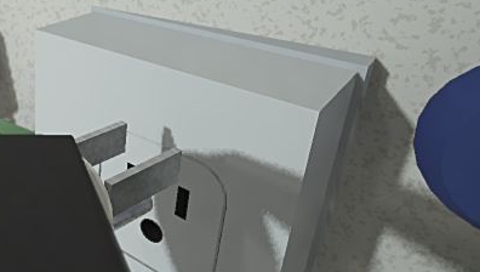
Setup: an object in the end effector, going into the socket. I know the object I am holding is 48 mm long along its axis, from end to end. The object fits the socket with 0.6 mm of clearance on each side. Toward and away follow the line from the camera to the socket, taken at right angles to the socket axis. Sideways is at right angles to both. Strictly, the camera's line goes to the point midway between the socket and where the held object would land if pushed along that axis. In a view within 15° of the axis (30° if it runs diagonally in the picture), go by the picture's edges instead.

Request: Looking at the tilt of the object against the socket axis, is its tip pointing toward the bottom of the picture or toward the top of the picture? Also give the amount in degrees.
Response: 7 degrees down

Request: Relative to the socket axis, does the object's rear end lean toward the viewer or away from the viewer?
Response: Away

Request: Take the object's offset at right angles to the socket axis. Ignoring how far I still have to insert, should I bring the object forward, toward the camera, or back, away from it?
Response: I should bring it back.

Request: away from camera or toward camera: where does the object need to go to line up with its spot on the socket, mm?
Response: away from camera, 16 mm

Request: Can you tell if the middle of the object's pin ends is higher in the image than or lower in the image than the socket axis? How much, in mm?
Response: 6 mm higher

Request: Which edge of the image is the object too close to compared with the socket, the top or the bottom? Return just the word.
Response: top

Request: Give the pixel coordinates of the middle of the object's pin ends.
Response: (147, 172)

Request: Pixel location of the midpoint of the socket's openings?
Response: (153, 209)

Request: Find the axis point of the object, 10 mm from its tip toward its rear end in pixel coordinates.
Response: (110, 191)

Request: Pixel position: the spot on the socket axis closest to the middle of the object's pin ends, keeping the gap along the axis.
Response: (124, 234)

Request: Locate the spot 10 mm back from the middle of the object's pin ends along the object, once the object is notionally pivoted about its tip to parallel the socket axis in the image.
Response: (116, 196)

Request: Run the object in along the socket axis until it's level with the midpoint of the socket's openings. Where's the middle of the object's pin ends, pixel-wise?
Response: (177, 150)

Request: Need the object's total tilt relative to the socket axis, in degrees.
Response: 8
